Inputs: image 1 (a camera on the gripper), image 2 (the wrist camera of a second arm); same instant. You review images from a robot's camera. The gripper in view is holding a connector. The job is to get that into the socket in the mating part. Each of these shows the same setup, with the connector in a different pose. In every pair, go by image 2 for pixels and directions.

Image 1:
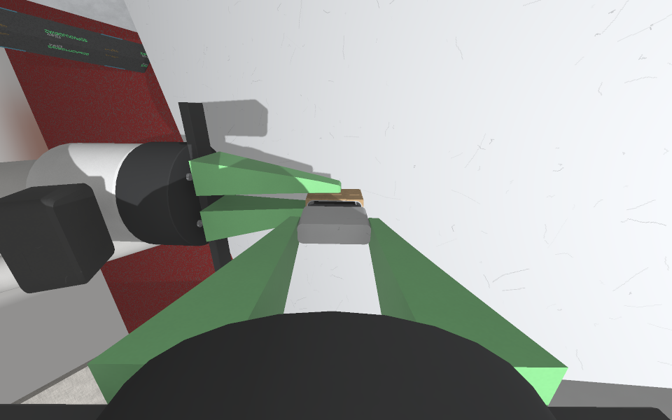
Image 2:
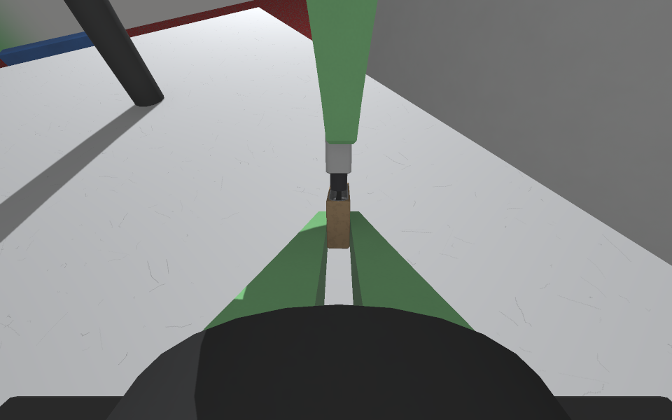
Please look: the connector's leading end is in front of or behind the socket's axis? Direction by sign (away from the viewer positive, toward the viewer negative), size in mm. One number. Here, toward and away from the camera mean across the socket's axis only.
0.0
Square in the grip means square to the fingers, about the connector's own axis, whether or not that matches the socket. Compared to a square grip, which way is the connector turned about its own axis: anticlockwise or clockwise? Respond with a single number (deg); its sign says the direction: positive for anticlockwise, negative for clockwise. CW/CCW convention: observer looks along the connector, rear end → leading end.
0.0
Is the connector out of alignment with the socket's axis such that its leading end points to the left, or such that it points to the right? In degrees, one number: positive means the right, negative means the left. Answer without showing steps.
+0.1
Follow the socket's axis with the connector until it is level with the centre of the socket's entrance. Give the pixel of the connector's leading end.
(339, 190)

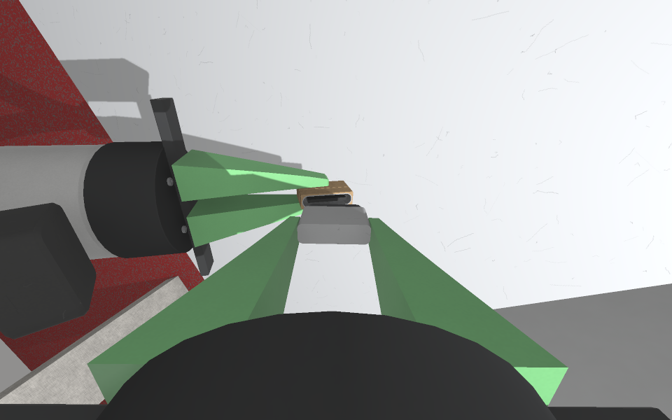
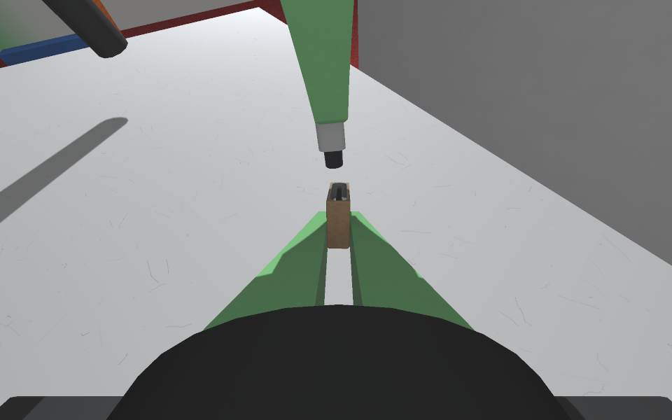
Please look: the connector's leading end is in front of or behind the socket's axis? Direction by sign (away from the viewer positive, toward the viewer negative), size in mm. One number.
-0.2
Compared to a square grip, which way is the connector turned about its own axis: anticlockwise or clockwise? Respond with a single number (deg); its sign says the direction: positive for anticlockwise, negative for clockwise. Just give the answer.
0.0
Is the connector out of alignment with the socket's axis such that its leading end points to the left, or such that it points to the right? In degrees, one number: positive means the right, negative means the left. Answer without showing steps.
+5.3
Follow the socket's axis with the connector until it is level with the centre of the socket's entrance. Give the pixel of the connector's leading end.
(334, 190)
